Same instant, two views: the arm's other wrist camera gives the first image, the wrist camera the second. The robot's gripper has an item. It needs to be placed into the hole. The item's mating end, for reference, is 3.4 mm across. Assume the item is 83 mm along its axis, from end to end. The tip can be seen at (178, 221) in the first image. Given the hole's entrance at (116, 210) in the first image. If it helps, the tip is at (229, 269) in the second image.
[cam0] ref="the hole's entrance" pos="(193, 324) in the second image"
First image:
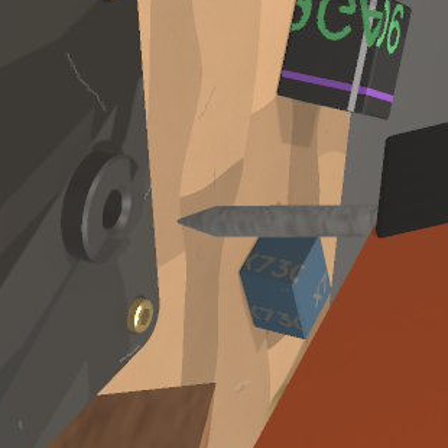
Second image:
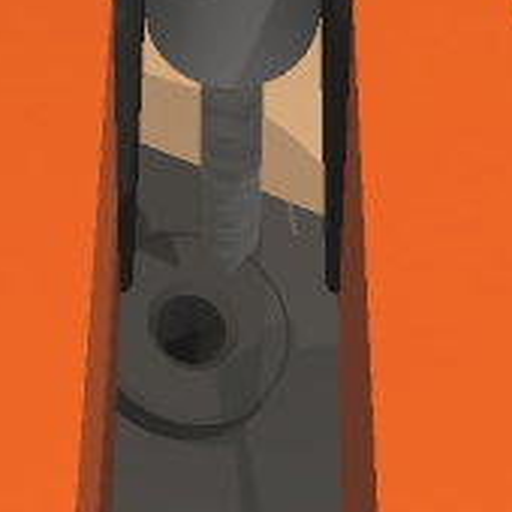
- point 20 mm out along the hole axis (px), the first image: (281, 250)
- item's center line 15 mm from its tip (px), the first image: (294, 221)
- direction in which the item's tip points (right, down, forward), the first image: [-0.92, -0.01, 0.39]
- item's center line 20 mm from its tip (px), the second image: (231, 111)
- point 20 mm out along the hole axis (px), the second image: (292, 191)
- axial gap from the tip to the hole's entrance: 7 mm
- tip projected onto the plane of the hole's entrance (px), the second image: (195, 315)
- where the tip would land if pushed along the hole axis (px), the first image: (119, 207)
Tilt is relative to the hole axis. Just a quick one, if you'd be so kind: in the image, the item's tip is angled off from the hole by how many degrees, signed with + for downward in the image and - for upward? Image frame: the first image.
+11°
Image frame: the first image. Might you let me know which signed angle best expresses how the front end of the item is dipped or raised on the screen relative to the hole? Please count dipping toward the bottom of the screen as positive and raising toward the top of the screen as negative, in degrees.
+11°
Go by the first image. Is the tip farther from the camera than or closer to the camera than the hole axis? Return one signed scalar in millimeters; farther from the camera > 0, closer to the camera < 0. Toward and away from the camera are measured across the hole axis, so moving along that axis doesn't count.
1
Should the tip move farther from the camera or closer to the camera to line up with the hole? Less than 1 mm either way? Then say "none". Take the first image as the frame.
none
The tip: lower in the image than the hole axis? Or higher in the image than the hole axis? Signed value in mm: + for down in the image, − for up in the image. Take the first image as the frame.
0
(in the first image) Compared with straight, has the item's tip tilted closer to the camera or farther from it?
Farther from the camera.
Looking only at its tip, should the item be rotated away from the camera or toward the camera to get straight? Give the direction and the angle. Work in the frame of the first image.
Toward the camera, 12°
